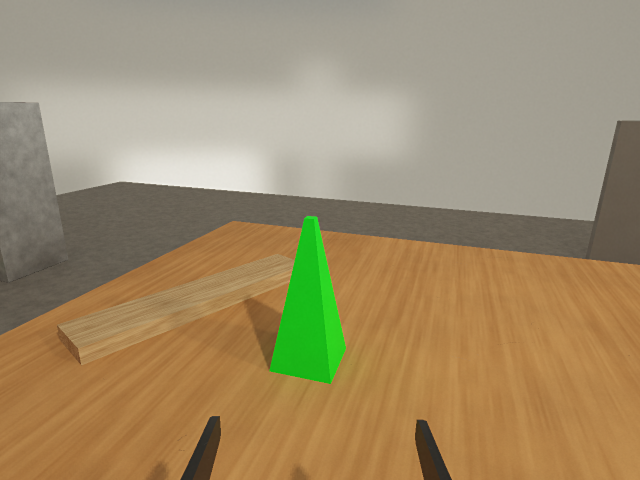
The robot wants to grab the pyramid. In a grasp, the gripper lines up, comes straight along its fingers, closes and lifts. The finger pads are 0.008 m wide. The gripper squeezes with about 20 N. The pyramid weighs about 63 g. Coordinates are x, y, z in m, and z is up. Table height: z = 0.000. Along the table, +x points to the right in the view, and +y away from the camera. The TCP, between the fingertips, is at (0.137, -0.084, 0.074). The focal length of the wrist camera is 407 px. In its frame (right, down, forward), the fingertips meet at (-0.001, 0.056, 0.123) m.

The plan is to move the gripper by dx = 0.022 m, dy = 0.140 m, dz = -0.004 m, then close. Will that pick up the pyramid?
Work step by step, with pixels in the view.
Open fingertips: (307, 265) and (400, 267)
Their height above the table: 0.070 m
Way in: a finger hits the pyramid at (307, 274).
Answer: No

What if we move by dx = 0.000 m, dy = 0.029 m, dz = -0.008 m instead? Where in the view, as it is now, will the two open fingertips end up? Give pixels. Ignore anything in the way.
(240, 383) and (396, 386)
